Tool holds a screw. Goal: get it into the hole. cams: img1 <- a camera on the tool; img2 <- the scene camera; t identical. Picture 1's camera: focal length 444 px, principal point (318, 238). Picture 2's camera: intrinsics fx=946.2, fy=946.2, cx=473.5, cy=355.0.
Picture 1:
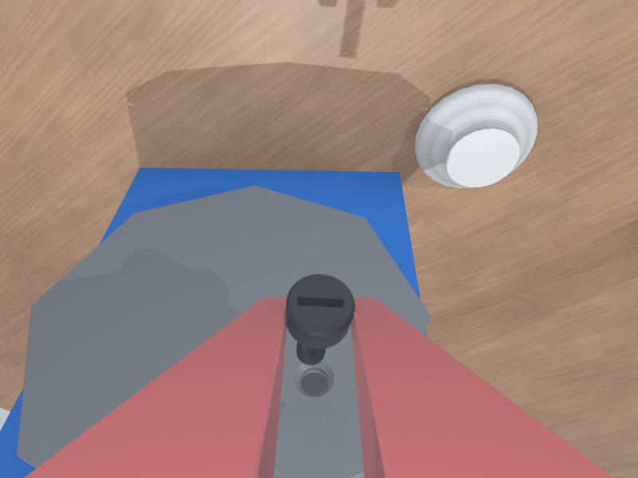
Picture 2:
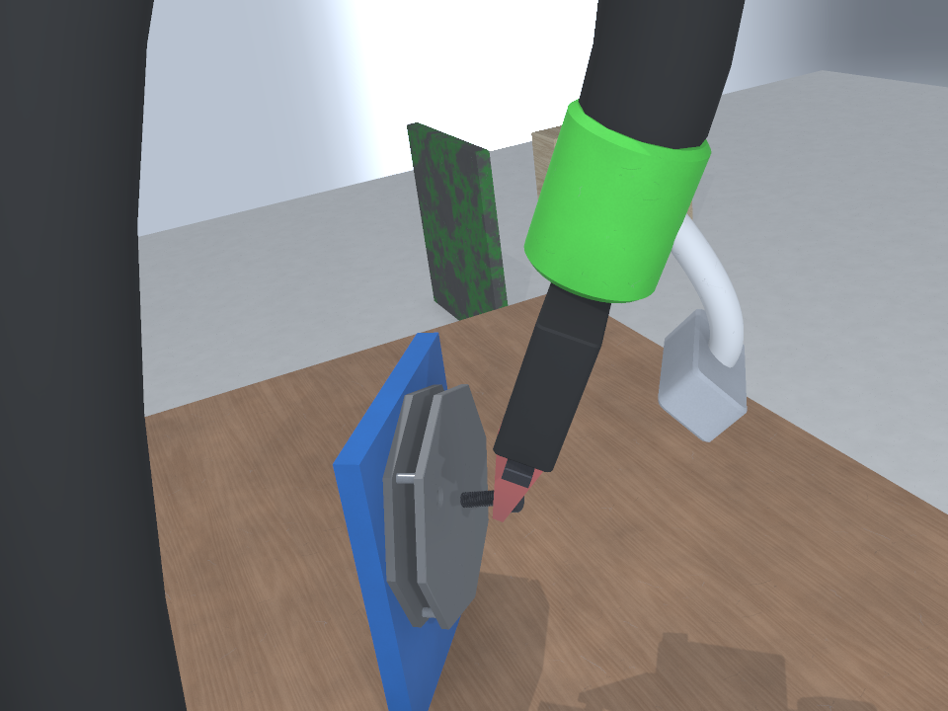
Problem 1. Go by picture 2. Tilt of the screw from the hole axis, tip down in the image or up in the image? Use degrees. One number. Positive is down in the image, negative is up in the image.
4.8
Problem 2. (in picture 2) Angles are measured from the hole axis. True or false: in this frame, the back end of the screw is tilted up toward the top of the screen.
True
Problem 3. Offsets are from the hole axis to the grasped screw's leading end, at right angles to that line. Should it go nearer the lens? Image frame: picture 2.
Yes
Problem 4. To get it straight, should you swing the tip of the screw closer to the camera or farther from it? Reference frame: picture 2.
closer
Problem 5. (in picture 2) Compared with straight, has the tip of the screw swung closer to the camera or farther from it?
farther
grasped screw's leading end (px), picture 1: (310, 351)
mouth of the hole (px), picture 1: (314, 377)
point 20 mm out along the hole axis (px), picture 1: (313, 340)
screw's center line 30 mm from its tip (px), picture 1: (321, 302)
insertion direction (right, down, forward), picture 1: [0.00, 0.71, 0.71]
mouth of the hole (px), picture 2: (439, 497)
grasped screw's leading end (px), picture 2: (463, 499)
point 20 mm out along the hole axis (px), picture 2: (478, 499)
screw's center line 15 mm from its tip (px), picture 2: (490, 498)
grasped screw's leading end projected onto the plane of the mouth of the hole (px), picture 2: (440, 499)
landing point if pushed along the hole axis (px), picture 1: (310, 373)
